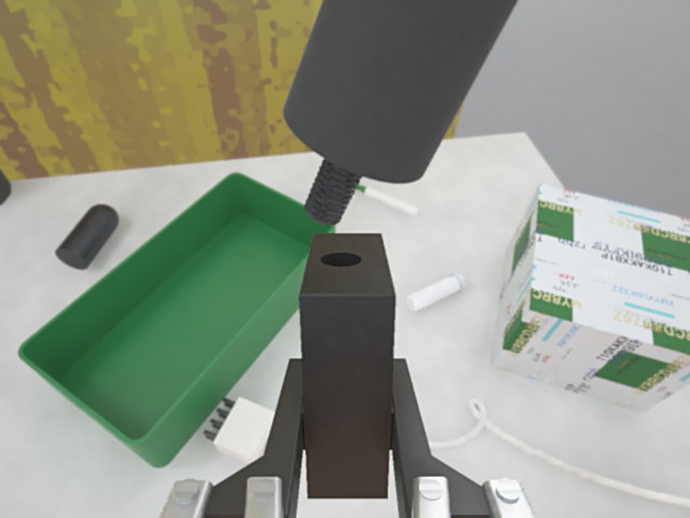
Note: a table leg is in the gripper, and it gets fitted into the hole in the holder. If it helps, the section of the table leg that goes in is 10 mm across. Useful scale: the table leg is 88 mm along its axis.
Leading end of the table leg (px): (322, 213)
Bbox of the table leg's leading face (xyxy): [303, 200, 340, 226]
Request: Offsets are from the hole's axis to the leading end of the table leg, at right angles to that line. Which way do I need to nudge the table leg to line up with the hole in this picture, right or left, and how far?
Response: Right, 4.6 mm
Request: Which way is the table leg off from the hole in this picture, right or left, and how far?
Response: Left, 4.6 mm
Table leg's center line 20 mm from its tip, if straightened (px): (320, 128)
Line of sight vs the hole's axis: 70 degrees
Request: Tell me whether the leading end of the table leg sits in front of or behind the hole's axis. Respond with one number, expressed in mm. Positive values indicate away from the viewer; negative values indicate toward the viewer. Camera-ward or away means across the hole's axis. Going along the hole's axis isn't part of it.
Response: -1.8
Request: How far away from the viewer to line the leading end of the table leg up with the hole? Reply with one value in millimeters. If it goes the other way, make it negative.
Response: 1.8
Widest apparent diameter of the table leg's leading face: 39 px
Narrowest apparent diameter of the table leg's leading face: 21 px
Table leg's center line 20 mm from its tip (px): (354, 142)
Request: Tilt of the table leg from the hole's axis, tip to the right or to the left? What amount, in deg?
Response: Left, 22 degrees
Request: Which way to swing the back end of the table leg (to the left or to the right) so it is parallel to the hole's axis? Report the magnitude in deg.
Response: Left, 22 degrees
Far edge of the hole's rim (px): (340, 252)
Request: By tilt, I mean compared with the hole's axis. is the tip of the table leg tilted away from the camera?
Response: yes
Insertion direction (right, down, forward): [0.00, 0.93, 0.36]
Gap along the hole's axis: 12.7 mm
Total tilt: 30 degrees
